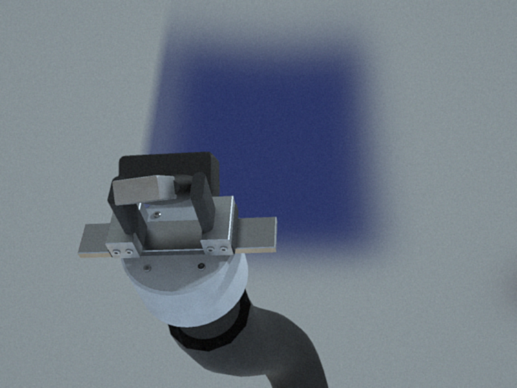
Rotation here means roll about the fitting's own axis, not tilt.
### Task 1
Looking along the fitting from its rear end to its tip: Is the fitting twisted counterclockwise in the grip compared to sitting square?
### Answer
No

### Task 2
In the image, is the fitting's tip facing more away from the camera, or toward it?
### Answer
Toward

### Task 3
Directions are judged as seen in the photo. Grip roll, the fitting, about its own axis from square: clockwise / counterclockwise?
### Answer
Counterclockwise

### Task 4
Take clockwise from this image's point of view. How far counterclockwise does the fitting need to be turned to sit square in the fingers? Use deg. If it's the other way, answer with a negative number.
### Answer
-5
